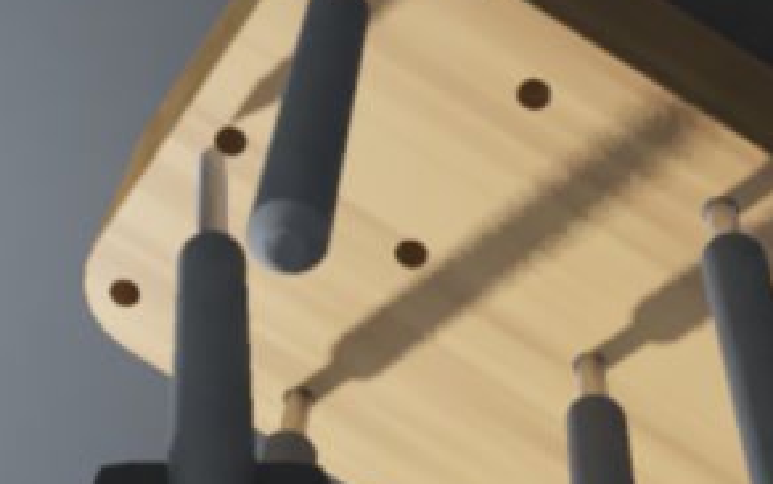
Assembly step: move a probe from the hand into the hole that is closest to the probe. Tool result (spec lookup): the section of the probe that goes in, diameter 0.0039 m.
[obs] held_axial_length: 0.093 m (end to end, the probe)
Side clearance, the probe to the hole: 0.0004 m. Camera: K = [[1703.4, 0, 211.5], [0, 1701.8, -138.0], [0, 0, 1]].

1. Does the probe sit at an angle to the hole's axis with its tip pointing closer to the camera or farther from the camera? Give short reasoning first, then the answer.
Tip at (211, 147)
50 mm back along its center line: (211, 319)
If it were straight, that would be at (139, 360)
The difference has a component of 57.7 px closer to the camera
At about 8.02 px/mm, that's 57.7 / 8.02 = 7.2 mm
Its back end leans asin(7.2 / 50) = 8° that way, so its tip points farther from the camera
Final answer: Farther
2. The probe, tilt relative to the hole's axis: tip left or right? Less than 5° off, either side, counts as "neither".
Left
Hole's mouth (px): (230, 141)
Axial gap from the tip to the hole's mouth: 3.3 mm
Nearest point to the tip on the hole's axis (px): (227, 152)
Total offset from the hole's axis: 2.2 mm
